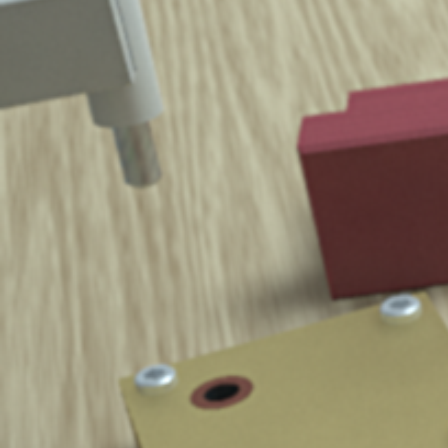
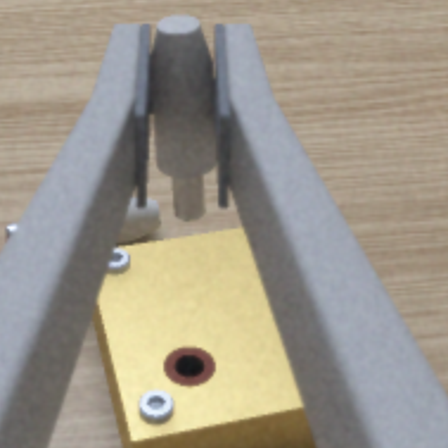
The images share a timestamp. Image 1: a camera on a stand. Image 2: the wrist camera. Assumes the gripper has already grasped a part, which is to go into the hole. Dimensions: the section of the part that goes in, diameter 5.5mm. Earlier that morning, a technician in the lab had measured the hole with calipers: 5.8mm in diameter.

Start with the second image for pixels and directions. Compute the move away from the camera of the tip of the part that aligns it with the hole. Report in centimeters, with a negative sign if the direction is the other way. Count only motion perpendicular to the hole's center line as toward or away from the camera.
0.32

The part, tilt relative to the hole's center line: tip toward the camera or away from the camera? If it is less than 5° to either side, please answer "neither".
neither

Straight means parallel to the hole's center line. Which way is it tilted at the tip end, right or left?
right

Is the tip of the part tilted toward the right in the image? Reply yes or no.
yes
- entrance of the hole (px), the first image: [221, 392]
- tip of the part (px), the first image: [144, 183]
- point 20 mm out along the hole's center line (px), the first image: [192, 280]
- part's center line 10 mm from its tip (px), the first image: [129, 120]
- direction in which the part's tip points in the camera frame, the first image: [0.11, 0.87, 0.47]
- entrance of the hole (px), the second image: [189, 366]
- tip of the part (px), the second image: [190, 215]
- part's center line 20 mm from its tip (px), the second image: [183, 114]
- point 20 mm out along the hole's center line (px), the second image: [189, 281]
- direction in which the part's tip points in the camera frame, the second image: [0.05, 0.93, 0.38]
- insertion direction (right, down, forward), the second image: [0.00, 0.92, 0.39]
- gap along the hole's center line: 3.72 cm
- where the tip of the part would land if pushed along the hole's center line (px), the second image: [189, 379]
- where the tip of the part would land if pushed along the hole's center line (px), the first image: [201, 395]
